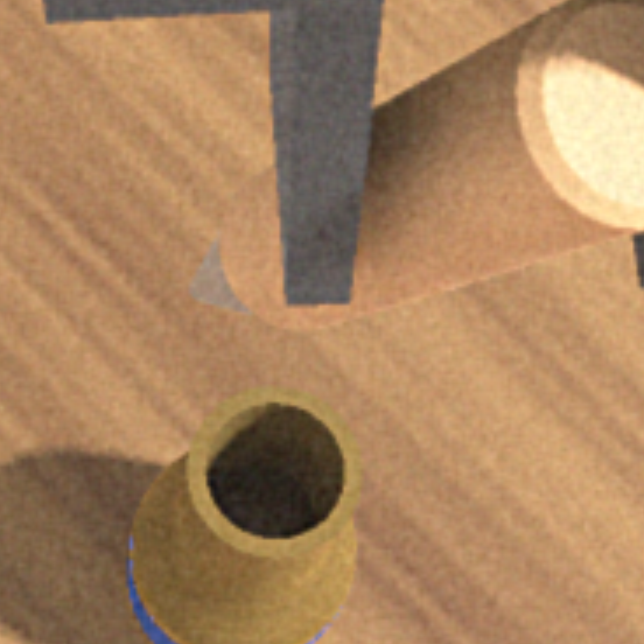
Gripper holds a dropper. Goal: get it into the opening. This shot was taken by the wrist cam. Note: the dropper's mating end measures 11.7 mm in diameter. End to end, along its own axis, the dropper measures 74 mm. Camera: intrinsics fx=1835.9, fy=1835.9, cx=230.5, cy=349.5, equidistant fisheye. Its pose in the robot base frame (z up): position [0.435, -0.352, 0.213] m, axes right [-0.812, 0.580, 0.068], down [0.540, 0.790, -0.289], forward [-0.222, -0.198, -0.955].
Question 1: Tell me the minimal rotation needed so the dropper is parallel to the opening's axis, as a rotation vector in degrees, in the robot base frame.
[17, 6, 0]
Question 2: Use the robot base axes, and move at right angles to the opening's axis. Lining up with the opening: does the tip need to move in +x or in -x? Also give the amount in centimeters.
+x, 0.4 cm
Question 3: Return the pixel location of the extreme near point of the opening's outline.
[258, 537]
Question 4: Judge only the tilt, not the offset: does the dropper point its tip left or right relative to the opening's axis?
left
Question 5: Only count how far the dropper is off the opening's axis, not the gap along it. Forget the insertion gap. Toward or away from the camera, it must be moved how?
Toward the camera
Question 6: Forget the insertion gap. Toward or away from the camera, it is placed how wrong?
Too far away from the camera
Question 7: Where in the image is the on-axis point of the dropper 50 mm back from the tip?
[441, 186]
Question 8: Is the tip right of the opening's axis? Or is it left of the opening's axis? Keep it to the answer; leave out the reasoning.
left
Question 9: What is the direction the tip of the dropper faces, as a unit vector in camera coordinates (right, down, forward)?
[-0.32, 0.10, 0.94]
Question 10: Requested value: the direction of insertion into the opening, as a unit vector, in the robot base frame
[0.00, 0.00, -1.00]
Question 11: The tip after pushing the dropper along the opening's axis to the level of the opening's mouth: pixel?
[201, 290]
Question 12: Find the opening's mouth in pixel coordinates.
[275, 470]
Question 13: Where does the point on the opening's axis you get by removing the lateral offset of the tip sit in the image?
[276, 469]
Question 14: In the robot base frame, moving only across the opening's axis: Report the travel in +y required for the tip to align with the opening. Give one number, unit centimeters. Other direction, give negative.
+1.7
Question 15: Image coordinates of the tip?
[201, 288]
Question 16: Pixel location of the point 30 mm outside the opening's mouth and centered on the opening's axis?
[313, 375]
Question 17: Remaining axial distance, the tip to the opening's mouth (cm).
Hard to tell from nearly end-on: probably 0 to 0.5 cm. A side view would settle it.
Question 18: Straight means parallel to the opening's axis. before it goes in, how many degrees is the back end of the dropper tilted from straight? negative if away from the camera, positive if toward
+6.5°
